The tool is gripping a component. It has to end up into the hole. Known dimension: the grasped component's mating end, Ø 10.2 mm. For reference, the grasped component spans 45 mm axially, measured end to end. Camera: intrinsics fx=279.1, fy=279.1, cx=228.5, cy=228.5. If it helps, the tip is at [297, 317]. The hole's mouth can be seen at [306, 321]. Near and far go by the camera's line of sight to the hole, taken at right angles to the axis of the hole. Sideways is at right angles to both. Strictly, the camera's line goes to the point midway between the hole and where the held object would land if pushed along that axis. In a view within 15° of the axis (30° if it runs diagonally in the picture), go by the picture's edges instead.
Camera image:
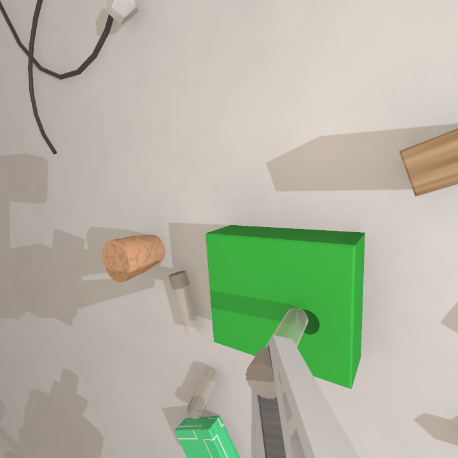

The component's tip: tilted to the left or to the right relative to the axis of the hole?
Left
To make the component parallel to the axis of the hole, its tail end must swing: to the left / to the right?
Left
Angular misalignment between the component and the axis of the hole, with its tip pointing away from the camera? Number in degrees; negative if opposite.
3.2
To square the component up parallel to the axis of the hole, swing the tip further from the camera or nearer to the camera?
Nearer
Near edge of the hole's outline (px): [313, 313]
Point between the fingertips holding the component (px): [271, 362]
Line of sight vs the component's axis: 31.3°
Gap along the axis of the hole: 1.6 mm
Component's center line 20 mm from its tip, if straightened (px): [280, 338]
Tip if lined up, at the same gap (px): [305, 323]
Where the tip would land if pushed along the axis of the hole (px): [298, 315]
